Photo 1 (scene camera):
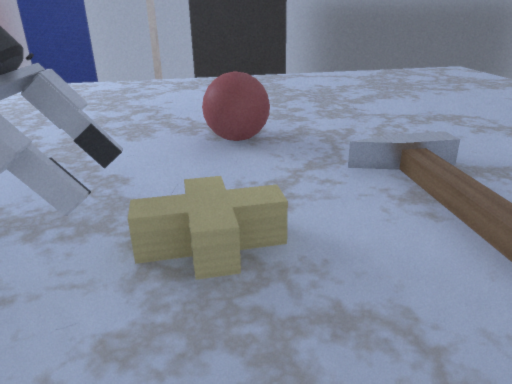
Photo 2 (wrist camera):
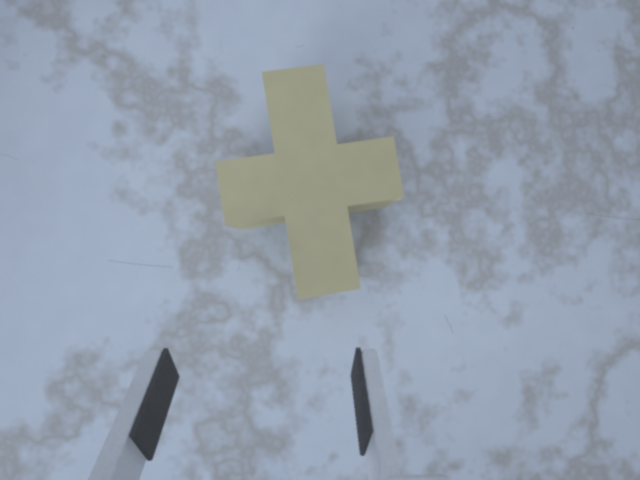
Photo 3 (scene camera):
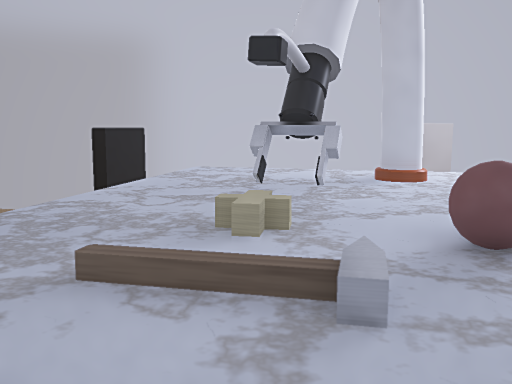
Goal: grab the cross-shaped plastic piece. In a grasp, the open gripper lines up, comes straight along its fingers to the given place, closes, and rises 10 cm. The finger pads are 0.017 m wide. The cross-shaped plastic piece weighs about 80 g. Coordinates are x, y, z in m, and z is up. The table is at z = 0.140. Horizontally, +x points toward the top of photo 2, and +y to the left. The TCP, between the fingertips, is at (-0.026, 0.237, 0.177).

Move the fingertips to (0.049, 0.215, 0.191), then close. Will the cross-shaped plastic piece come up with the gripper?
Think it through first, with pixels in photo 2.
Open fingertips: (233, 125) and (427, 132)
Their height above the table: 0.051 m
Way in: clear.
Between the pads: nothing. They close 0.023 m short of it.
Answer: No.

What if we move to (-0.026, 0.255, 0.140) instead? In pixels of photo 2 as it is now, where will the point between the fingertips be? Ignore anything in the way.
(234, 334)

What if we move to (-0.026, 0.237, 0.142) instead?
(274, 336)

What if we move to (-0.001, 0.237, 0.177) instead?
(265, 288)

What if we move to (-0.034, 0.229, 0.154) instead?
(290, 362)

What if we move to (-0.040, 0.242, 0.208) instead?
(230, 464)
